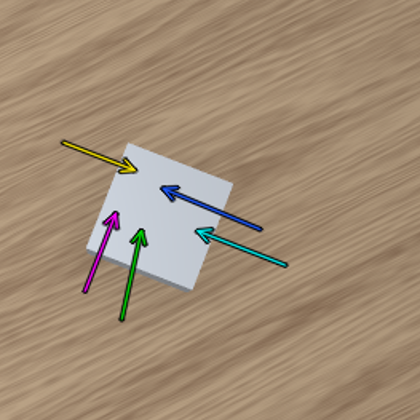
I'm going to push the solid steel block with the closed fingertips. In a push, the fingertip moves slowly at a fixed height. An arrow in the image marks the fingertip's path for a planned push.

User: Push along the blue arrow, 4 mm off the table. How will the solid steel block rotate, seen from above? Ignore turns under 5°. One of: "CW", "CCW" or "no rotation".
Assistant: CCW
